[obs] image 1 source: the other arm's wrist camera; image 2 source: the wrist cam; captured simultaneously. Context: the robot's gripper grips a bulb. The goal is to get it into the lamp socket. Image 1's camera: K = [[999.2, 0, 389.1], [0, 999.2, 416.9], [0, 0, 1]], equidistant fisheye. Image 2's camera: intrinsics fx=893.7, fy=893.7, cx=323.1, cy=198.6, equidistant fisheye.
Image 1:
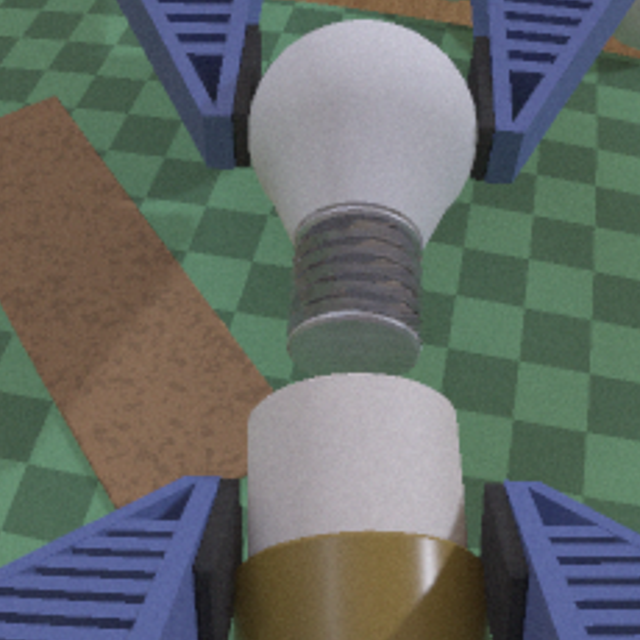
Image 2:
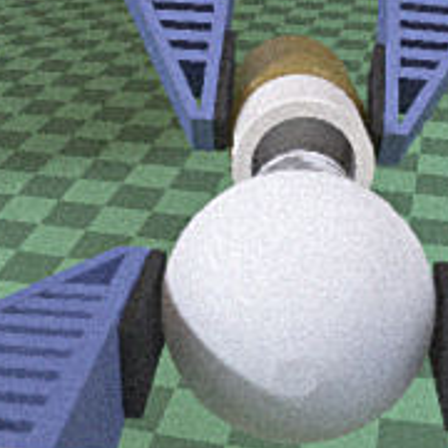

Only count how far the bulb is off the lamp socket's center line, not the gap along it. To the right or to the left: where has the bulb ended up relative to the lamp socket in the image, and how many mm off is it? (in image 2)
To the left, 1 mm
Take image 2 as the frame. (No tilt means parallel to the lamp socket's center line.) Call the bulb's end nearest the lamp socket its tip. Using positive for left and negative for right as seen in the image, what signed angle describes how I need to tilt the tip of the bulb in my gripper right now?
4°
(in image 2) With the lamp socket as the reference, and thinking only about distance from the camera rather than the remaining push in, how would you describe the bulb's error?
Further from the camera than the target
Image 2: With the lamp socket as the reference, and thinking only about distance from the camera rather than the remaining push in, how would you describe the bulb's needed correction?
Closer to the camera
